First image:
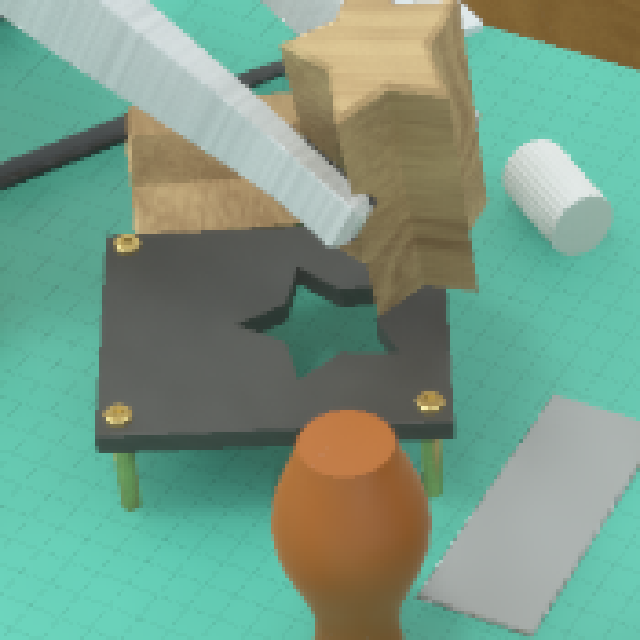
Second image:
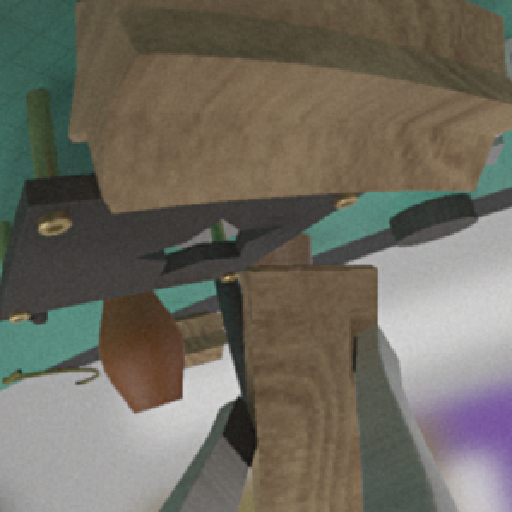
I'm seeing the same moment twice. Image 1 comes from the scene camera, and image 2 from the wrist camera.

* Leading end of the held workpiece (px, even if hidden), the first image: [414, 247]
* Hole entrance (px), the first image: [325, 321]
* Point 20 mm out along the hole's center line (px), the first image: [321, 254]
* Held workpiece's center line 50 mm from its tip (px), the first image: [390, 125]
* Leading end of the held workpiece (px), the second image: [307, 265]
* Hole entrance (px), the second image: [208, 248]
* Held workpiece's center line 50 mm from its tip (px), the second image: [310, 440]
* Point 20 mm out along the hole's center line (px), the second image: [228, 319]
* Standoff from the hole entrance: 11.6 mm
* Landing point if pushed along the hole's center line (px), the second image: [295, 225]
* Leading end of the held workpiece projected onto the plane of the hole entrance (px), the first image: [415, 286]

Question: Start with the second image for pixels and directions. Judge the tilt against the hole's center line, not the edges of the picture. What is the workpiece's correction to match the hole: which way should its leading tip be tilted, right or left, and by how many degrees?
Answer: Left, 15 degrees

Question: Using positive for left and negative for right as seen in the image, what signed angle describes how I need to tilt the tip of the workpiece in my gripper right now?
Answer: 15°

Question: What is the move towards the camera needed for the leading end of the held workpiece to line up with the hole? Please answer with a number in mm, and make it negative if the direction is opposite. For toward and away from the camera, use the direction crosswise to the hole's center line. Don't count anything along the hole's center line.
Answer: 3.4

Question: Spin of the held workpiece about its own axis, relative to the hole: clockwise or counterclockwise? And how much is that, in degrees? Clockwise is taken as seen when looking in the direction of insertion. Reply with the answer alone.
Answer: Clockwise, 9 degrees

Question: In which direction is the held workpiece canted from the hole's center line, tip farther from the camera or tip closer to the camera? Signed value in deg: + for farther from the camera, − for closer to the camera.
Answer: -13

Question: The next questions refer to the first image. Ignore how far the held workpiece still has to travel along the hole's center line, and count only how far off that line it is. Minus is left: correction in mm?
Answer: -21.8 mm

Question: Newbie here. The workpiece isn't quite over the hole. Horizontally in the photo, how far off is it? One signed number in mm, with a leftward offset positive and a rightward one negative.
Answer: -21.8 mm
